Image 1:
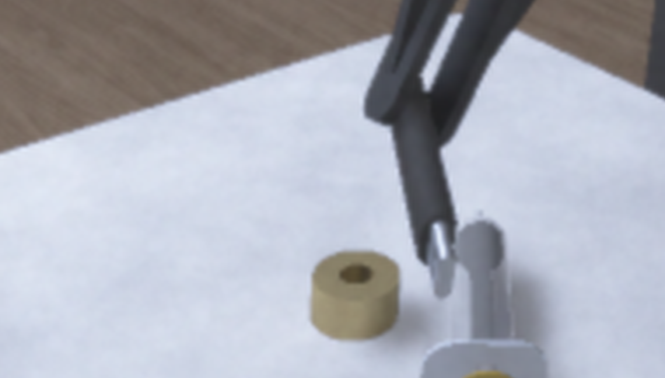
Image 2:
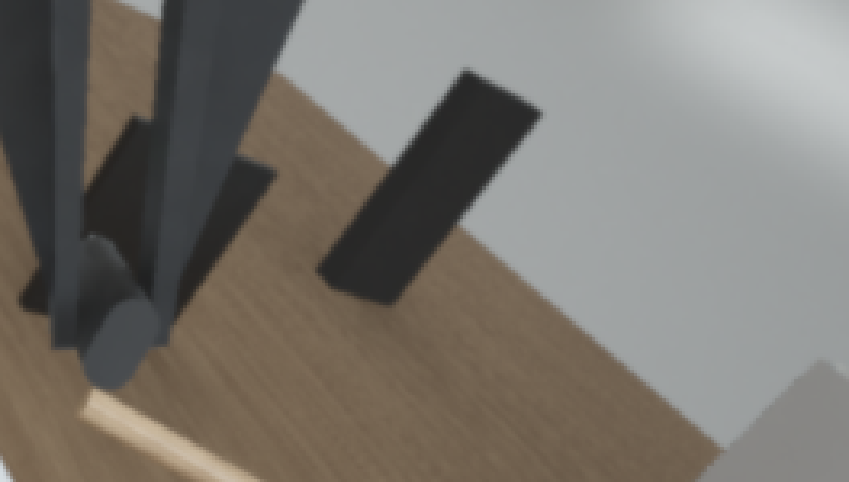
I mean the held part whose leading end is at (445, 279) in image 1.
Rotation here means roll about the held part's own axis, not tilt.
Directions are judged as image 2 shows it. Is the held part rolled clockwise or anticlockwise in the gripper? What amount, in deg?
31° clockwise

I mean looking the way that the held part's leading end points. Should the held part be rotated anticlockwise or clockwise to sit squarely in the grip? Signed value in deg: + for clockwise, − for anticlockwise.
-31
